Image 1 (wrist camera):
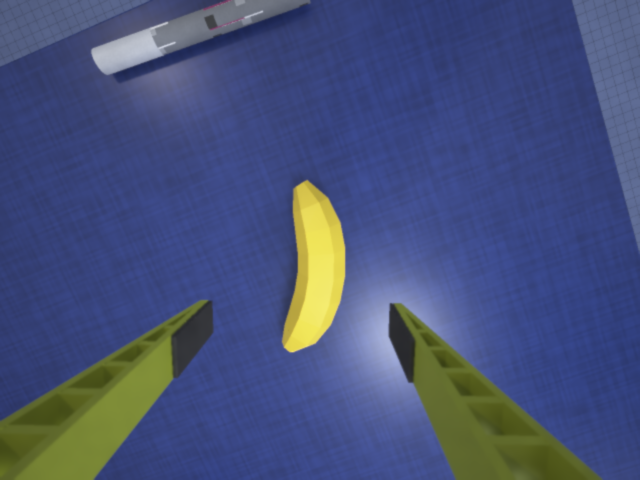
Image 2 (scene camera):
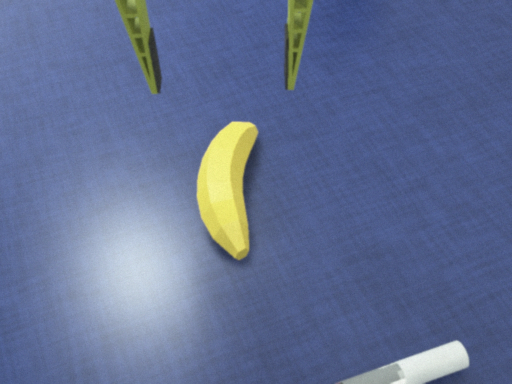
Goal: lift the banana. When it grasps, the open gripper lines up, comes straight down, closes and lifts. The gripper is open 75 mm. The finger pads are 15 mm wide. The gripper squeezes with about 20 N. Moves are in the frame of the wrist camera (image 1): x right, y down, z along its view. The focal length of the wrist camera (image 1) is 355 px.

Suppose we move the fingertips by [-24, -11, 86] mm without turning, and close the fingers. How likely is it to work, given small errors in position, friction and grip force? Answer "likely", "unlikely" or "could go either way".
unlikely

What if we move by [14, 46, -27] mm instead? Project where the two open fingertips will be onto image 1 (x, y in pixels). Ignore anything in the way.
[231, 461] and [444, 466]

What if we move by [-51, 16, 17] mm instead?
[116, 342] and [273, 344]

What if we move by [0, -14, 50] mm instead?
[239, 273] and [371, 275]

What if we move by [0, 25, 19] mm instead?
[225, 359] and [380, 362]

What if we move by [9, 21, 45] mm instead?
[254, 336] and [389, 338]

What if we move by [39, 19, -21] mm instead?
[301, 380] and [505, 384]

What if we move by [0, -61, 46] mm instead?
[237, 189] and [372, 191]
